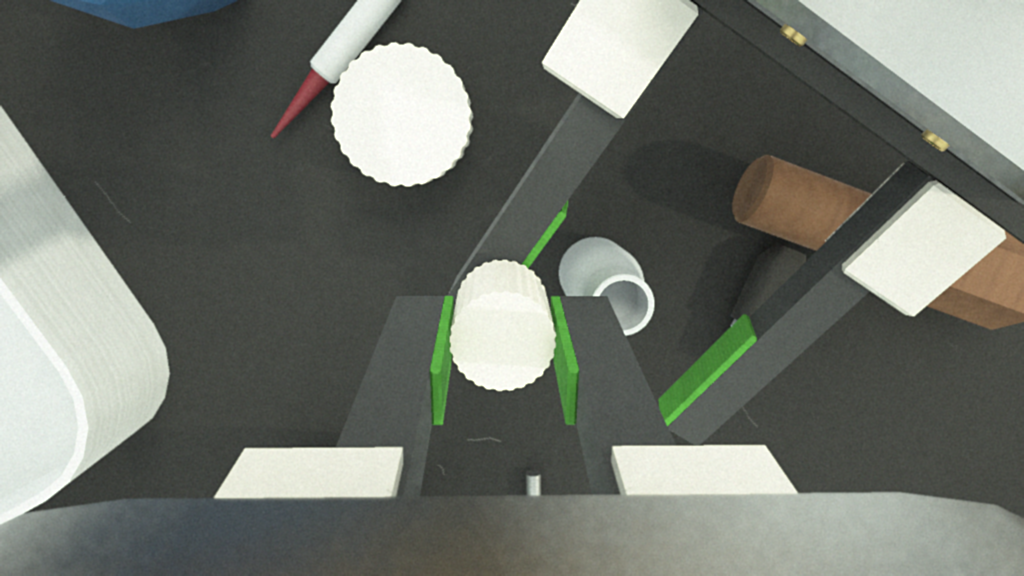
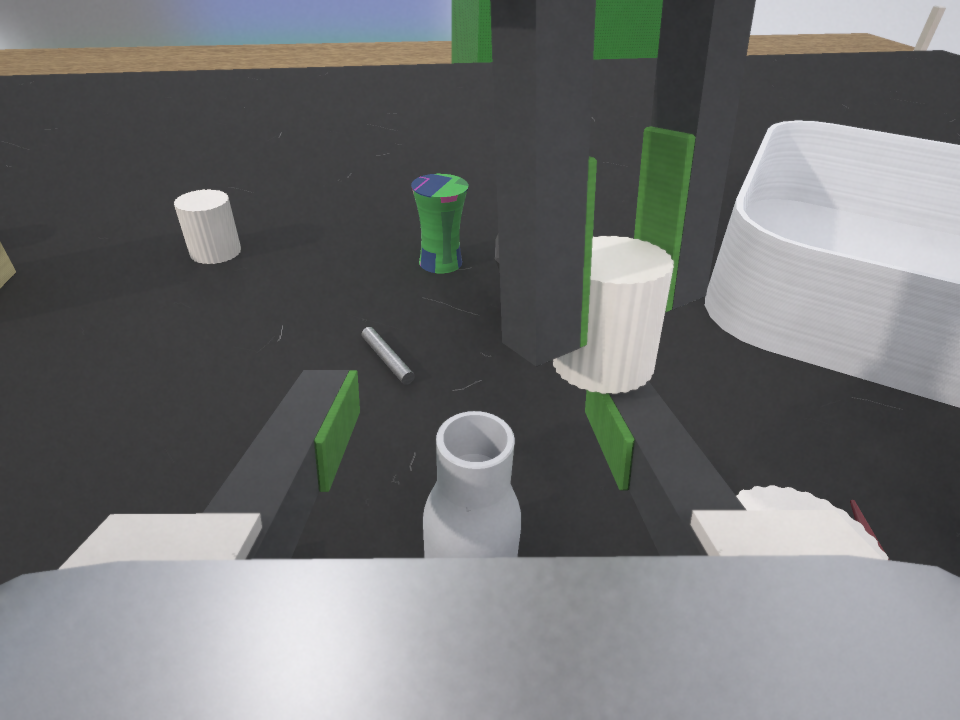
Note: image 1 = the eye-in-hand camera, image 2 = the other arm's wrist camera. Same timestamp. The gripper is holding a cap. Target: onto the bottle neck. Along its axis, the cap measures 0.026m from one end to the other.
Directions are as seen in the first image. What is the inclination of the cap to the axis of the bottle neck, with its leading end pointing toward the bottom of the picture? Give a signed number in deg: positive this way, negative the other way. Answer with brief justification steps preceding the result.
Leading end at (501, 303)
20 mm back along its center line: (502, 332)
If it were straight, that would be at (503, 324)
The difference has a component of 8.2 px toward the bottom of the picture
At about 4.38 px/mm, that's 8.2 / 4.38 = 1.9 mm
Its back end leans asin(1.9 / 20) = 5° that way, so its leading end points toward the top of the picture
So: -5
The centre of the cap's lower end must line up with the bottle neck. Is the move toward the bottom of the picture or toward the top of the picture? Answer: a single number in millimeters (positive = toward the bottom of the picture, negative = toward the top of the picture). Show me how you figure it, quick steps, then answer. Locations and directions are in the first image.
Leading end at (501, 303), bottle neck at (622, 305)
Gap along the axis ≈ 9.0 mm
Pushed straight on, it lands at (501, 295)
Its miss has a component of 10.5 px toward the top of the picture
Scale that way ≈ 3.67 px/mm
Offset = 10.5 / 3.67 = 2.9 mm
So: 2.9
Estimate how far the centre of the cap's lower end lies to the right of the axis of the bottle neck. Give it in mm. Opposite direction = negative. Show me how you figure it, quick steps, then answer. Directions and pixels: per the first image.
Leading end at (501, 303), bottle neck at (622, 305)
Gap along the axis ≈ 9.0 mm
Pushed straight on, it lands at (501, 295)
Its miss has a component of 121.5 px left
Scale that way ≈ 3.76 px/mm
Offset = 121.5 / 3.76 = 32.3 mm
So: -32.3
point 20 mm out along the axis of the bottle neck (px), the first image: (639, 325)
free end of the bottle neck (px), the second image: (475, 437)
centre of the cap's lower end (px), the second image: (602, 363)
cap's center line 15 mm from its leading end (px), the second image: (609, 305)
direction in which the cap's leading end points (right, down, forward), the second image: [0.01, 0.82, 0.57]
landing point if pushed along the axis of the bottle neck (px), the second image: (596, 392)
